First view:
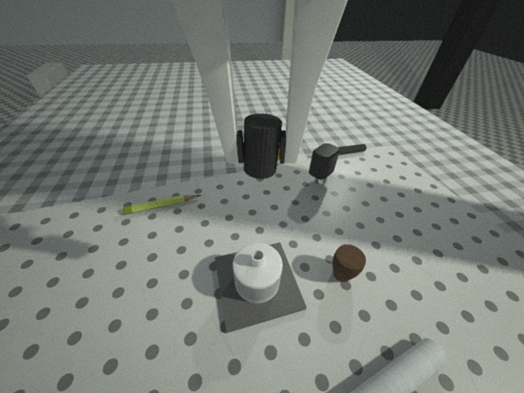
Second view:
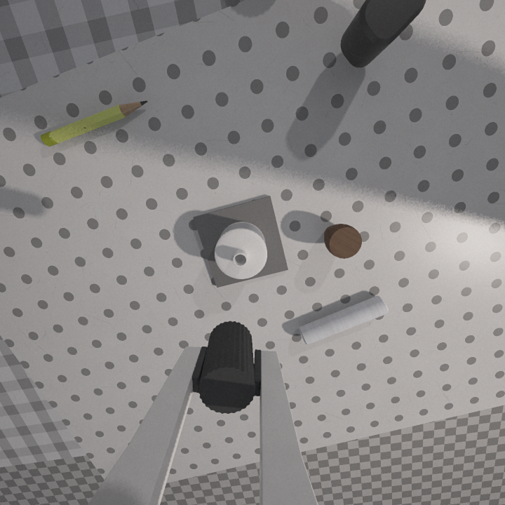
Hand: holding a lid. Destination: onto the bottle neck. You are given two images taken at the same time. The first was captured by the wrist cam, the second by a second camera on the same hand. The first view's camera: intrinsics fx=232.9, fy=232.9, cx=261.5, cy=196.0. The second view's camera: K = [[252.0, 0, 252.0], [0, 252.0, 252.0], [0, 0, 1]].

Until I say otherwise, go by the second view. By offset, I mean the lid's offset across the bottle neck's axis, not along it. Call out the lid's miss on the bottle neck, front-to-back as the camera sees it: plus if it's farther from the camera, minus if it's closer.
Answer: +3.8 mm
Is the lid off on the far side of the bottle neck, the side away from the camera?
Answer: Yes
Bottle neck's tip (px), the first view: (257, 255)
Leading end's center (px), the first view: (259, 169)
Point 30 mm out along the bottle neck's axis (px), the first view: (258, 231)
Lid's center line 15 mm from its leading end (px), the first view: (261, 143)
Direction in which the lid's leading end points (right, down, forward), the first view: [-0.06, 0.75, 0.66]
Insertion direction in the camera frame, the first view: [-0.03, 0.72, 0.69]
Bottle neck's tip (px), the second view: (240, 260)
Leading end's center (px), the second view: (230, 340)
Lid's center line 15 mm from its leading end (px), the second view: (228, 365)
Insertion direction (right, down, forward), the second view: [0.00, -0.30, 0.96]
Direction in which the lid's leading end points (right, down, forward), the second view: [-0.04, -0.26, 0.96]
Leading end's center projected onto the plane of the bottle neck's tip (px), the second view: (240, 264)
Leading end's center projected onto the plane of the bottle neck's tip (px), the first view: (257, 259)
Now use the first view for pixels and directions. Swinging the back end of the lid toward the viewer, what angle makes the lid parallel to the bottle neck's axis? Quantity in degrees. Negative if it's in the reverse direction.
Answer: 2
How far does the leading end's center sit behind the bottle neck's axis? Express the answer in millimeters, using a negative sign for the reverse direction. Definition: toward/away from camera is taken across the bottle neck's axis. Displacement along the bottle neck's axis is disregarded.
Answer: -3.8
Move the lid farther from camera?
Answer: Yes
